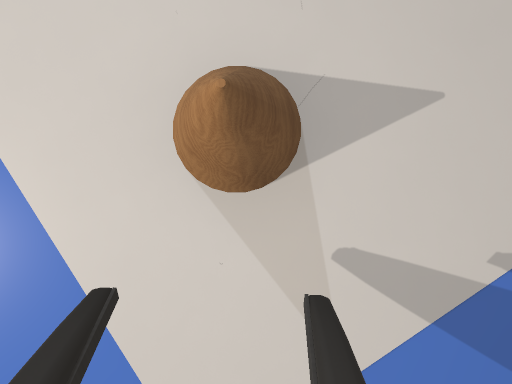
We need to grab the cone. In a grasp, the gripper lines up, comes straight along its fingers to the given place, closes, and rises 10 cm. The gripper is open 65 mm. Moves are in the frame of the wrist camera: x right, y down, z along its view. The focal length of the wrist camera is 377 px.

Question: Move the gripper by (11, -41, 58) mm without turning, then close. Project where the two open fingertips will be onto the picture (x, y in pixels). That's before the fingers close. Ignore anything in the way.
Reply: (181, 180) and (311, 184)

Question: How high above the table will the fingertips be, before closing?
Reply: 9 mm

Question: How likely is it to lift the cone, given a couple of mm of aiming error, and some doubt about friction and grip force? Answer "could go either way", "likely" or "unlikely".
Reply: unlikely

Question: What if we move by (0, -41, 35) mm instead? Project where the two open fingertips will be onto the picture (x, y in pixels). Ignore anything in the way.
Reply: (147, 178) and (293, 182)

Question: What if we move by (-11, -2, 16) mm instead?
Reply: (103, 277) and (269, 282)

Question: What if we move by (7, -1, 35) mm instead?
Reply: (161, 268) and (308, 273)
